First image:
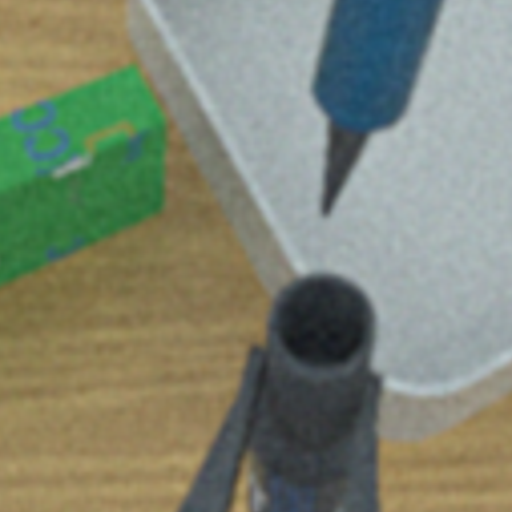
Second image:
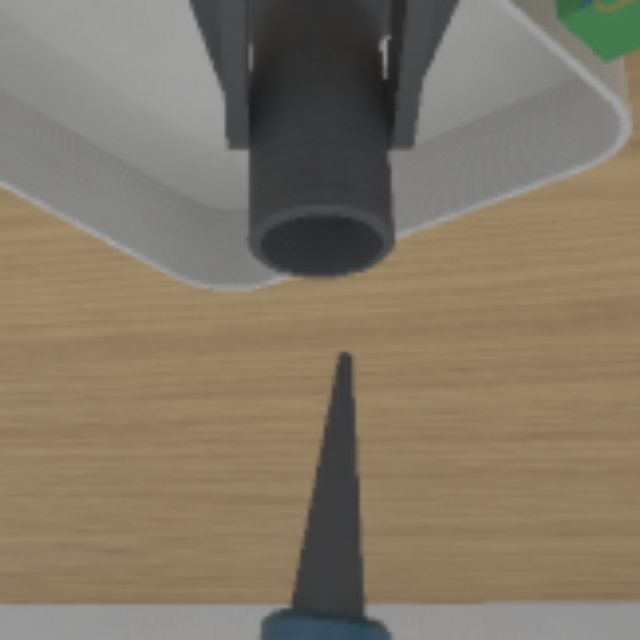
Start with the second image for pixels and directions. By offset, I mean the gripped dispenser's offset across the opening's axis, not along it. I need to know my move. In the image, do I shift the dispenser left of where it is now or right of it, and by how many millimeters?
Left of it, 2.2 mm
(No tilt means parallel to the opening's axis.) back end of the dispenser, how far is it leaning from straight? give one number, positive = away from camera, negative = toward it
+6°
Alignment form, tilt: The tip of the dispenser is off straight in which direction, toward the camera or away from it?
The tip is off straight by 6° toward the camera.
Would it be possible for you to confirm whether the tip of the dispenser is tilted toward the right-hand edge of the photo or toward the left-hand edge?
It is tilted toward the right-hand edge.
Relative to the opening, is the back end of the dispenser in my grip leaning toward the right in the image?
No
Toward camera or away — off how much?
13.6 mm away from the camera.
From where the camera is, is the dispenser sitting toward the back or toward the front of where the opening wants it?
back
